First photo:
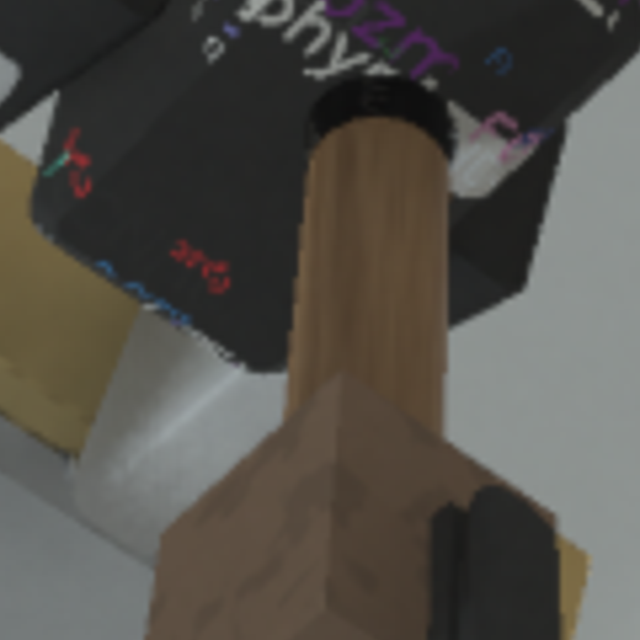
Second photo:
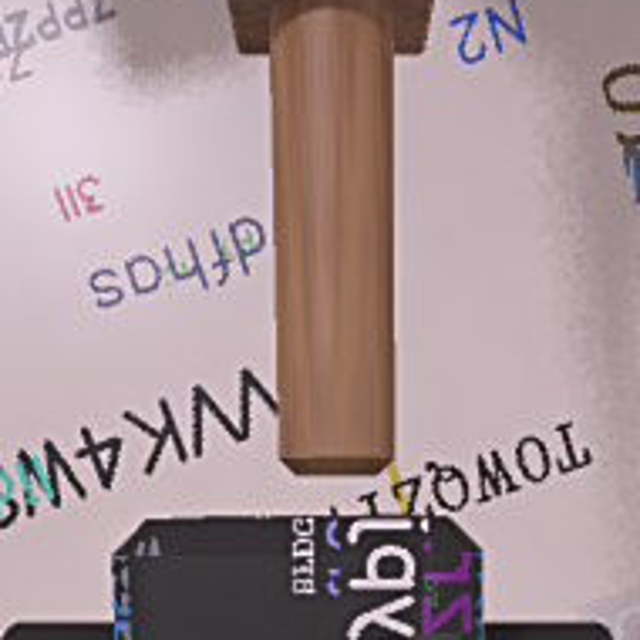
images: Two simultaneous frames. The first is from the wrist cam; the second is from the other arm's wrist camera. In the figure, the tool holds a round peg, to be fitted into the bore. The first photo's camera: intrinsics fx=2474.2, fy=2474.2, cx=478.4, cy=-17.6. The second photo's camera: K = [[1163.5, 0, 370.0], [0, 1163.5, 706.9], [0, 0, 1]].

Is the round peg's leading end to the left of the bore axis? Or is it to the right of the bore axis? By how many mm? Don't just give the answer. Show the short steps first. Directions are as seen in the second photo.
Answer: Tip at x=337, y=475, bore at x=337, y=515
Gap along the axis ≈ 3.1 mm
Pushed straight in, it lands at x=337, y=515
Its miss has a component of 0.0 px to the left
Scale that way ≈ 12.83 px/mm
Offset = 0.0 / 12.83 = 0.0 mm
Answer: 0.0 mm
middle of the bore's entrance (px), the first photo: x=380, y=139
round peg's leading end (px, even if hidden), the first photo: x=379, y=165
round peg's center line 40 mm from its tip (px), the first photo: x=352, y=619
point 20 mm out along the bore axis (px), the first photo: x=369, y=331
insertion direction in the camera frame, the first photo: [0.00, -0.51, 0.86]
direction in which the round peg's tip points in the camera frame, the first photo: [0.00, -0.51, 0.86]
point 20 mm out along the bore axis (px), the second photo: x=334, y=245
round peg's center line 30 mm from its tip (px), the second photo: x=331, y=58
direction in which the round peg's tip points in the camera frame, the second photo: [0.01, 0.99, 0.17]
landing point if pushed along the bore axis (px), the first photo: x=380, y=139
